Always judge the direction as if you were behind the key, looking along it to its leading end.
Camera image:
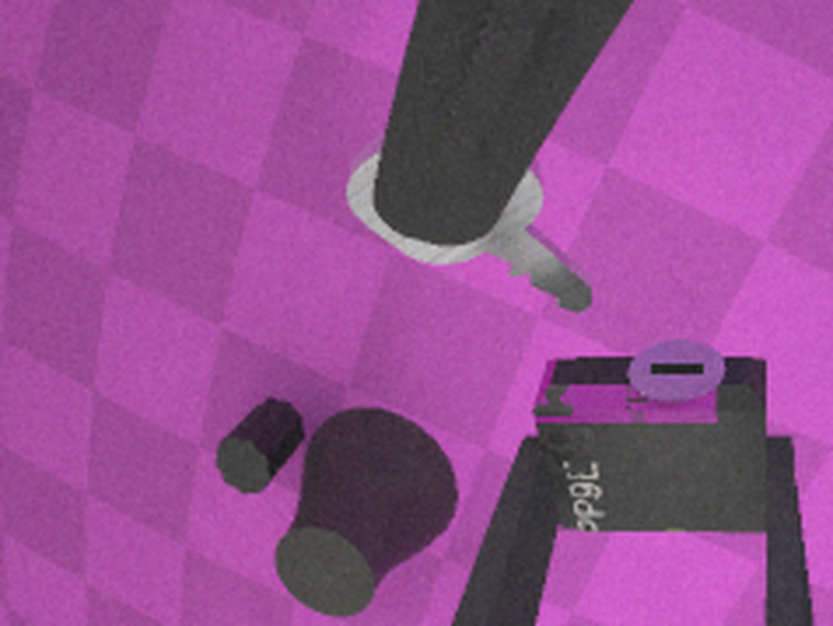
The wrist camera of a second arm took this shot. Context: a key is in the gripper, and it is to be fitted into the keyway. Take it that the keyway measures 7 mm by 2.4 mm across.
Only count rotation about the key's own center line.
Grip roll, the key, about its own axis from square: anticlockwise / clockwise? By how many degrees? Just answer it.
10° anticlockwise
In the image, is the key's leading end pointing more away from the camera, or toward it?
away
